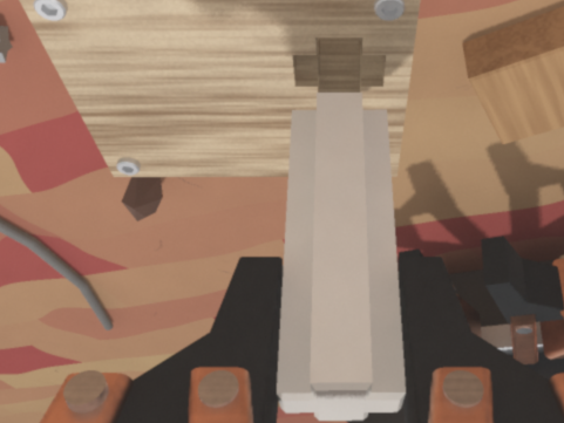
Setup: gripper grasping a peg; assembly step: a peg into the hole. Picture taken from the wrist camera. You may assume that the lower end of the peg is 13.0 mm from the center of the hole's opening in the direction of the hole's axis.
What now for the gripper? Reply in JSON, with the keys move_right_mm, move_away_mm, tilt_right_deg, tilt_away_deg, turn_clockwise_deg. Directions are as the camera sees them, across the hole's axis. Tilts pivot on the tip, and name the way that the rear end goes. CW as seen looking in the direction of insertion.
{"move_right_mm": -0.1, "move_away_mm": 0.0, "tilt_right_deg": 0, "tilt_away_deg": 0, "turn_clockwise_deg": 0}
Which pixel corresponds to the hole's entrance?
(339,71)
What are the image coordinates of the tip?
(339,120)
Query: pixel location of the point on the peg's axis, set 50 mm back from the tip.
(341,392)
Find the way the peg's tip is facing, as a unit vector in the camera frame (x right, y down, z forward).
[-0.01, -0.81, 0.59]
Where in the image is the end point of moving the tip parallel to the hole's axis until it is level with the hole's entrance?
(339,71)
